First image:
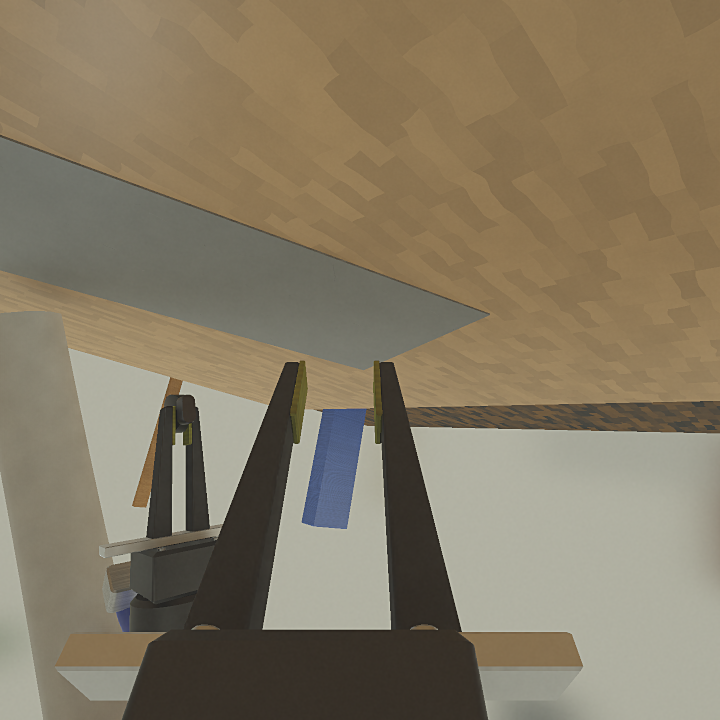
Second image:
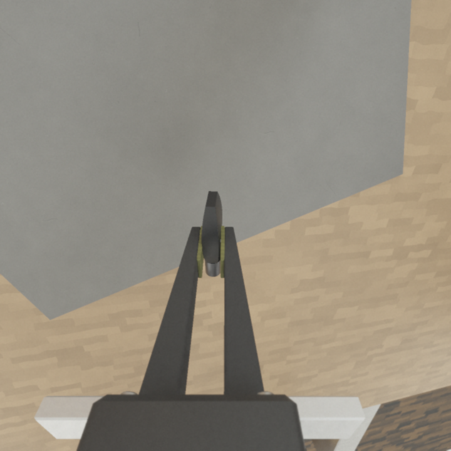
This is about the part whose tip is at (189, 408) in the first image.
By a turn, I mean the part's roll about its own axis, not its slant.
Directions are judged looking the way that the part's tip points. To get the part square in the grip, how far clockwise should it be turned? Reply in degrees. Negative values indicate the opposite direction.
-3
